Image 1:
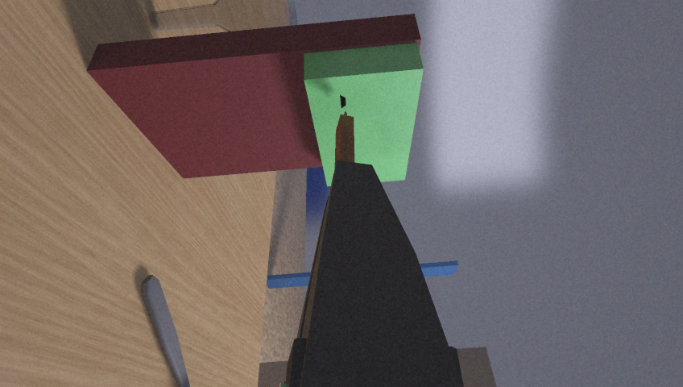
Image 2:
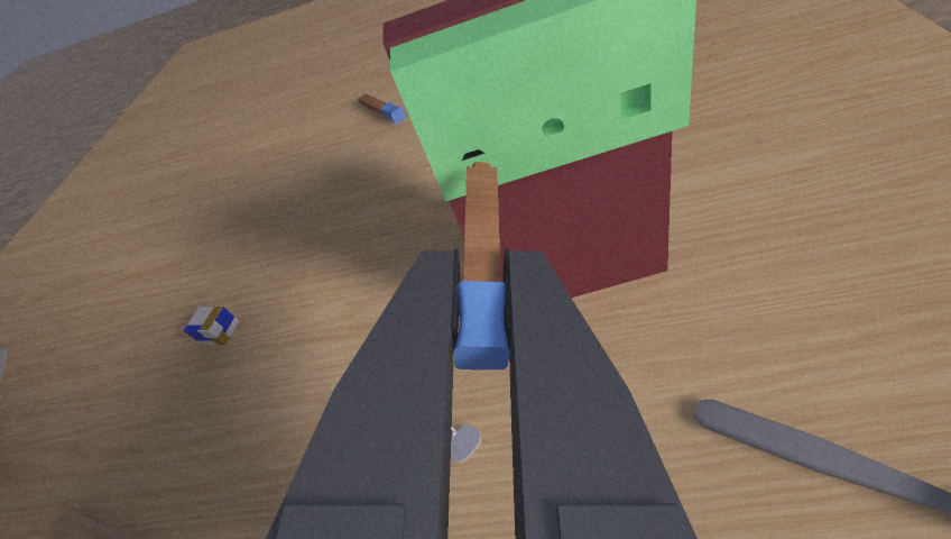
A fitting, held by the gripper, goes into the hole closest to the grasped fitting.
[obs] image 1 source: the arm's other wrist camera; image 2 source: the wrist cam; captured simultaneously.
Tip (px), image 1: [344, 116]
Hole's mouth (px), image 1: [343, 101]
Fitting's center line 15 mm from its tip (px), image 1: [344, 142]
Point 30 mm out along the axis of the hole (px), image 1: [347, 164]
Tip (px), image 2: [481, 163]
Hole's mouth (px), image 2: [472, 154]
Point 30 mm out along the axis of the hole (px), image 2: [487, 220]
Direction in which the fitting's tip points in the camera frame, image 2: [0.00, -0.79, 0.62]
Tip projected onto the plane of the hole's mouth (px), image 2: [478, 152]
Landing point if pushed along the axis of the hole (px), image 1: [343, 105]
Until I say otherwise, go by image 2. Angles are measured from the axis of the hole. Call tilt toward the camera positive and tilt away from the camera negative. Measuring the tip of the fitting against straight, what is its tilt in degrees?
+4°
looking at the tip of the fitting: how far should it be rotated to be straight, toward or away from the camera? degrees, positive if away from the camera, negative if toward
+4°
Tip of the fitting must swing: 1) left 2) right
1
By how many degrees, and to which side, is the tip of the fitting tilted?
9° to the right
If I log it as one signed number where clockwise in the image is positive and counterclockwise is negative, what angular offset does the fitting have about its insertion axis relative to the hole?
17°
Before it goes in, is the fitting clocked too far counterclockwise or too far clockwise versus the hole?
clockwise
